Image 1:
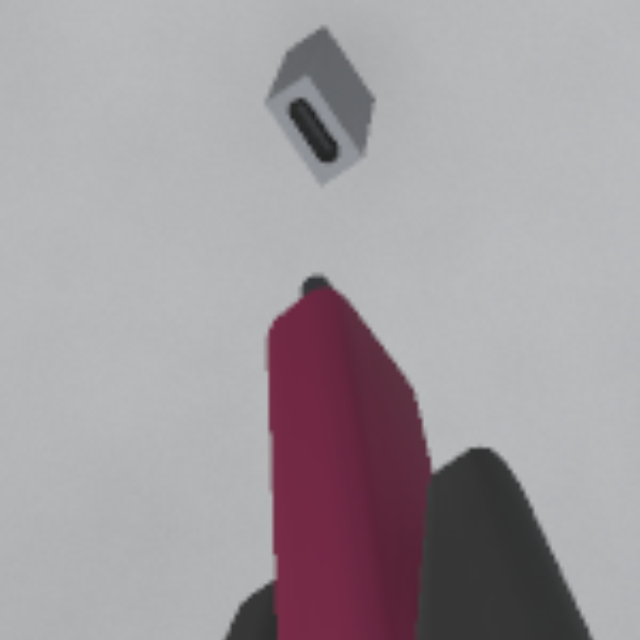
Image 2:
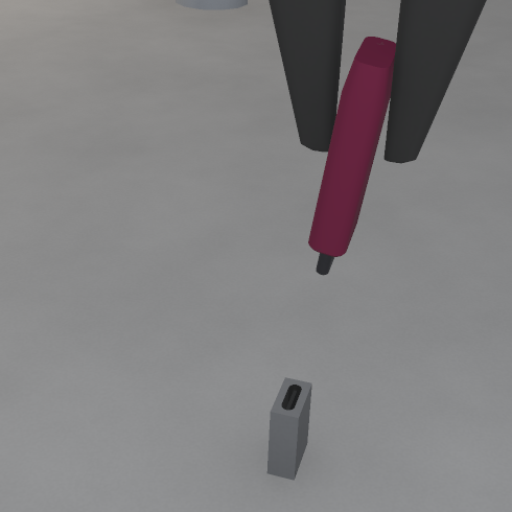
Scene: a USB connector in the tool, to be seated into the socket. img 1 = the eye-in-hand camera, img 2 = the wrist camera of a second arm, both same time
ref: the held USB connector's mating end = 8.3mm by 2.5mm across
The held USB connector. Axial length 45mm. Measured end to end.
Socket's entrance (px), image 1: (313, 130)
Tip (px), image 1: (334, 312)
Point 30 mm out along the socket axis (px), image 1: (270, 270)
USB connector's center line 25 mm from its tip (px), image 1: (366, 549)
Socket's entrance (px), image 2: (291, 397)
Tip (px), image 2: (325, 262)
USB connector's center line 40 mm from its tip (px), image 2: (370, 76)
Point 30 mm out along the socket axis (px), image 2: (299, 278)
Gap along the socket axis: 37 mm
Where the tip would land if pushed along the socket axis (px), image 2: (313, 413)
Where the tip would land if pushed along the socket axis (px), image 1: (370, 128)
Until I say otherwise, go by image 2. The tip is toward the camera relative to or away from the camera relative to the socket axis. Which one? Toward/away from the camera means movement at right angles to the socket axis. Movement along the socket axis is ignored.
Toward
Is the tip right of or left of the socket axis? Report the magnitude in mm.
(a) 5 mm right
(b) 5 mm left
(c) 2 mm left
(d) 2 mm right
a
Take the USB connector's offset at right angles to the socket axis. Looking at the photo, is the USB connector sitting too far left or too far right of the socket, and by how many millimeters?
Too far right, 5 mm
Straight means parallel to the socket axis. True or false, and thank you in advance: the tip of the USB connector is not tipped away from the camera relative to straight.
False
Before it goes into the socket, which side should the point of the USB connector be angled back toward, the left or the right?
It should be angled back toward the right.
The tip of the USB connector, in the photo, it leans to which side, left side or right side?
left
